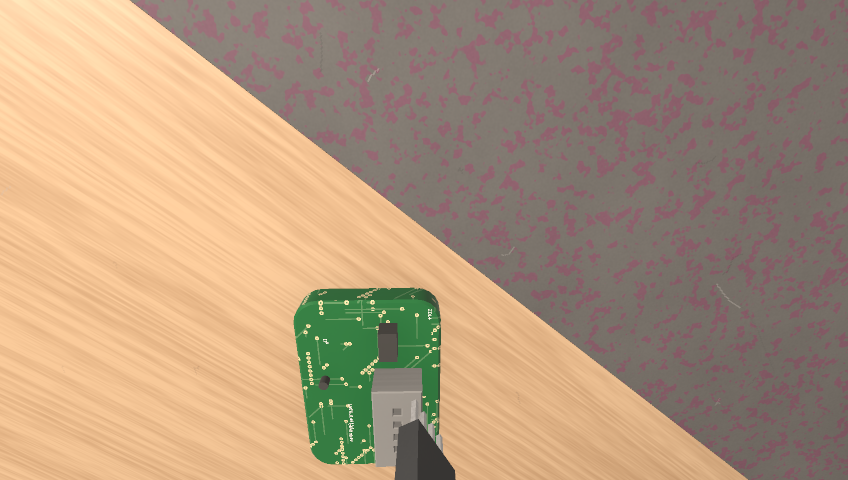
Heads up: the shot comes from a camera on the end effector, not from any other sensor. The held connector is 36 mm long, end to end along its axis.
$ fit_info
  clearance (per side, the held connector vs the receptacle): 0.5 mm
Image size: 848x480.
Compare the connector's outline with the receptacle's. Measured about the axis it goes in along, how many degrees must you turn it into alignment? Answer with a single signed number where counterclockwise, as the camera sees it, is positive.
-29 degrees

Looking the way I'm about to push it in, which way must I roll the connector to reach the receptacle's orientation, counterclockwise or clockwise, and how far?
Clockwise, 29°.

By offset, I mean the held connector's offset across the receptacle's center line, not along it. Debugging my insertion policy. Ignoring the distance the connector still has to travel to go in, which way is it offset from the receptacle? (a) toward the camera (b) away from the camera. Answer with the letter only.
a

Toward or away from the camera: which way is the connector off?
Toward the camera

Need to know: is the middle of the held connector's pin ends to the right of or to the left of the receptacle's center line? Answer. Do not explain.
right

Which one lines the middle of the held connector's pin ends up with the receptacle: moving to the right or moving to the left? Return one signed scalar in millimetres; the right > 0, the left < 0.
-9.0

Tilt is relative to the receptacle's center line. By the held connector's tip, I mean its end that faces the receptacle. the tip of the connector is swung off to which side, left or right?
right

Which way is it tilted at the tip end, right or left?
right
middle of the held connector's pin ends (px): (427, 419)
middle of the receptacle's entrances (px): (398, 431)
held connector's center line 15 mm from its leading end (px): (427, 464)
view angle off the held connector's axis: 45 deg
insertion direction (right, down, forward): [-0.03, -0.33, 0.94]
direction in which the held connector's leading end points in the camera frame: [0.00, -0.33, 0.94]
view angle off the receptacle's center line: 47 deg
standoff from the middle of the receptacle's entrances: 2.7 mm
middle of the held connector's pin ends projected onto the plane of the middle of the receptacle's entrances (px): (426, 412)
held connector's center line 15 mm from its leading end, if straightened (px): (429, 464)
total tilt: 2 deg
